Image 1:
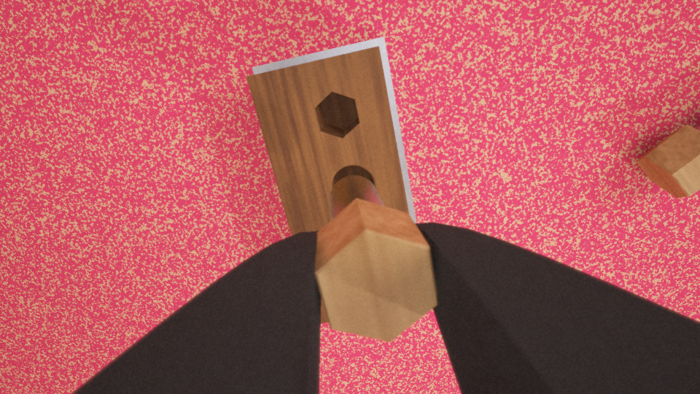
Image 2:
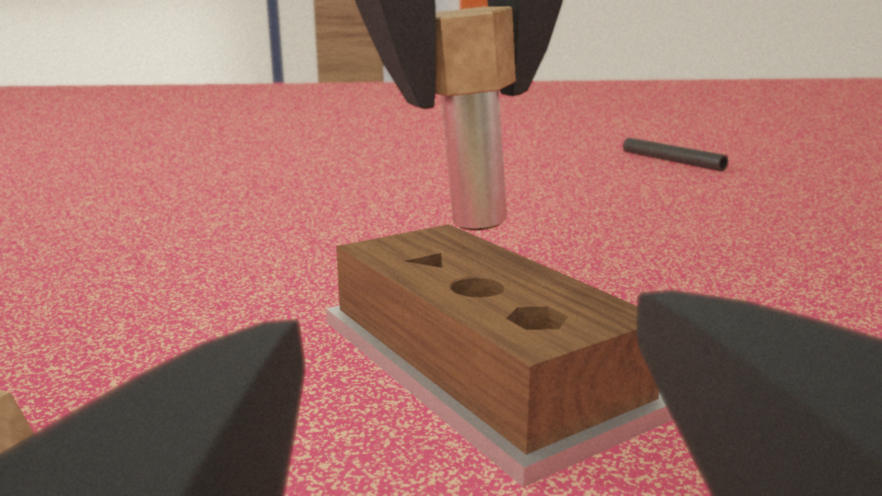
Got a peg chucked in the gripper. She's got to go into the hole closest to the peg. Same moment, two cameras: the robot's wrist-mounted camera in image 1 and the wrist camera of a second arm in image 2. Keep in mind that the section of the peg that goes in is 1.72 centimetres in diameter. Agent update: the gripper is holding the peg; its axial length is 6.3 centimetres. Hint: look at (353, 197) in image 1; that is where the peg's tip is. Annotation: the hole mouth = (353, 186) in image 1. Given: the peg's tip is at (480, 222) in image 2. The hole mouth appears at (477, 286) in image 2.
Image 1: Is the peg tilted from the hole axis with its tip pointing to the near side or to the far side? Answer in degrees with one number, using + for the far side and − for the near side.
1
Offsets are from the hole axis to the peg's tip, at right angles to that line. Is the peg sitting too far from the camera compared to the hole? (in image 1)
No
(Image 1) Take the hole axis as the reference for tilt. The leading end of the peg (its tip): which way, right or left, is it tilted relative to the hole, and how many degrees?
Left, 6°
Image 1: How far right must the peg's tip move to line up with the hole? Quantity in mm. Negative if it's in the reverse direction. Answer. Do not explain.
-0.6
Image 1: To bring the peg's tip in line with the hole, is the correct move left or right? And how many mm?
Left, 0.6 mm
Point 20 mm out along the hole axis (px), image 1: (351, 202)
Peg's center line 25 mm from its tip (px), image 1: (360, 222)
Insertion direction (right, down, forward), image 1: [0.03, -0.32, 0.95]
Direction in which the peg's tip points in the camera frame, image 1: [-0.08, -0.31, 0.95]
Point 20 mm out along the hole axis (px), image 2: (478, 228)
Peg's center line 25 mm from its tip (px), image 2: (473, 144)
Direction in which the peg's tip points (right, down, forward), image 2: [0.10, 0.92, 0.37]
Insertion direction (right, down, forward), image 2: [0.00, 0.95, 0.33]
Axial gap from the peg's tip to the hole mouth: 22.8 mm
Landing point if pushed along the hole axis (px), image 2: (479, 289)
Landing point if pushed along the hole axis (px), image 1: (354, 179)
